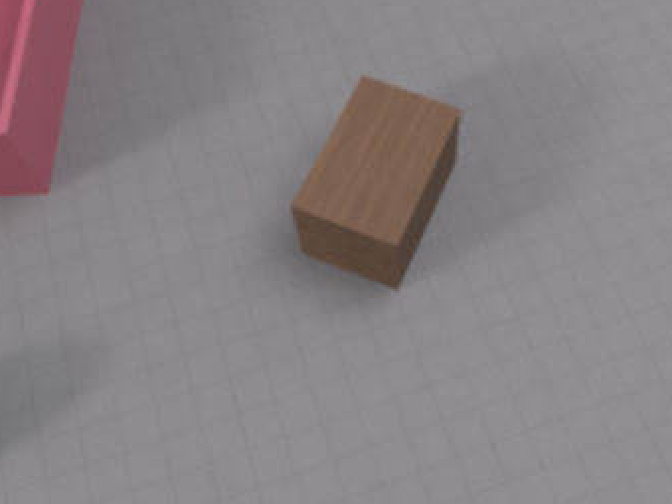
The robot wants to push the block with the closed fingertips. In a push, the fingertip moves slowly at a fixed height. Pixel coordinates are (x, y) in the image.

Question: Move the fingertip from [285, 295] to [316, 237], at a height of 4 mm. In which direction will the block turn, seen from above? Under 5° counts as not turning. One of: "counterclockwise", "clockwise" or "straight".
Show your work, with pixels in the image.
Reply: In the image, it goes mostly up.
The center of mass is at [380, 182]. Projected to the push's height, it's at [380, 202].
The push's line passes left of the center of mass.
Pushing up, left of the center of mass, turns it clockwise.
Answer: clockwise
